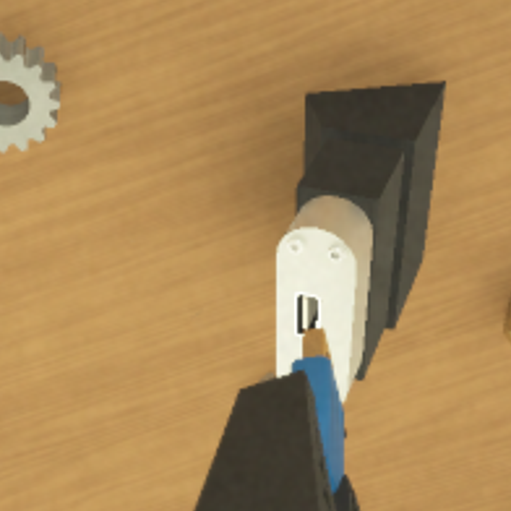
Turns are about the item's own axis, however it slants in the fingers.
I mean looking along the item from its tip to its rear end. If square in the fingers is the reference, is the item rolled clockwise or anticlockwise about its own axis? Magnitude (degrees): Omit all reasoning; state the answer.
8.8° anticlockwise

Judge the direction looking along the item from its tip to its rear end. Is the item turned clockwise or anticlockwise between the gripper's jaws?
Anticlockwise

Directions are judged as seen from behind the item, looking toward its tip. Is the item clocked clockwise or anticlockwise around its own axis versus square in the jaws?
Clockwise

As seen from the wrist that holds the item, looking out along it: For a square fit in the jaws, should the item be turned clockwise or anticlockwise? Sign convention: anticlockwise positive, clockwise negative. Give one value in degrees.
8.8
